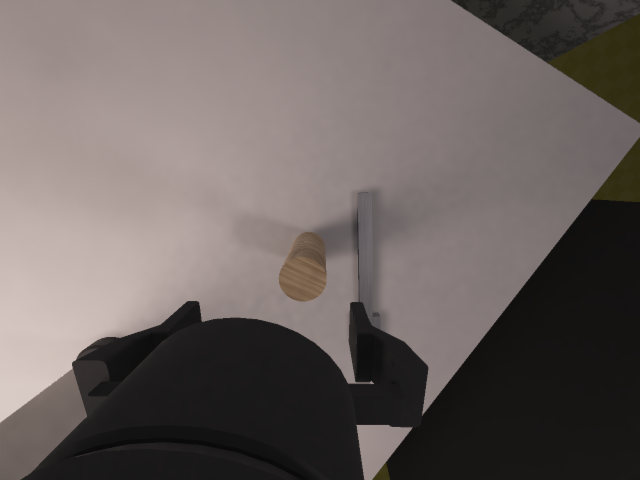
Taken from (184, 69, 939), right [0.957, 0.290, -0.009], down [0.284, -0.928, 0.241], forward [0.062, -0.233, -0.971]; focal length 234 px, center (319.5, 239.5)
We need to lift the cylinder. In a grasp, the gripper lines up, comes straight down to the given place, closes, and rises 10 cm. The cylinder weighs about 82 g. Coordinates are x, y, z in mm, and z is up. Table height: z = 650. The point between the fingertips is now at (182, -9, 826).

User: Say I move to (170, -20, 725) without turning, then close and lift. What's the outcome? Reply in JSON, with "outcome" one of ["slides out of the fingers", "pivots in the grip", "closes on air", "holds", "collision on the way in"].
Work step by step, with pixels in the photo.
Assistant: Open fingertips: (239, 267) and (322, 267)
Their height above the table: 75 mm
Way in: a finger hits the cylinder at (325, 285).
Answer: {"outcome": "collision on the way in"}
